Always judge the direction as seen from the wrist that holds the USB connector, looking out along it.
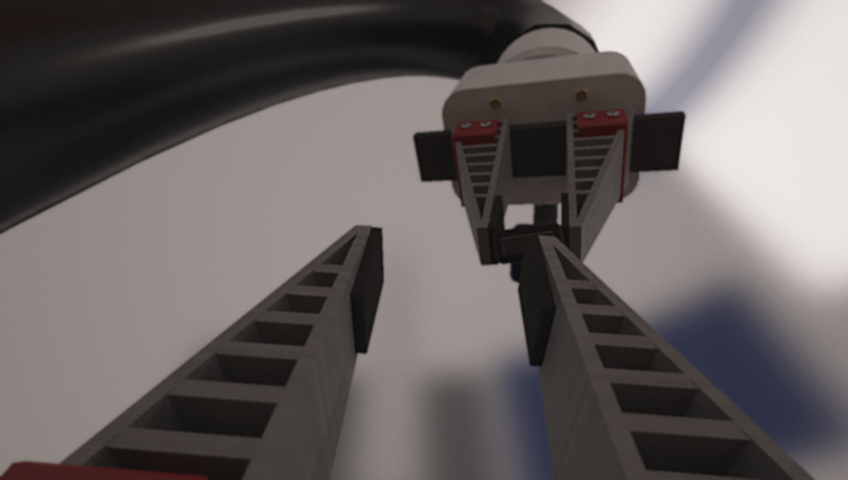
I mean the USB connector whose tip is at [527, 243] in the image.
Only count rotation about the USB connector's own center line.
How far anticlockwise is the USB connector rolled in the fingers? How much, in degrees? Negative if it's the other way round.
-8
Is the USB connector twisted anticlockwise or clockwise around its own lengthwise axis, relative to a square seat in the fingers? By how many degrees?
8° clockwise
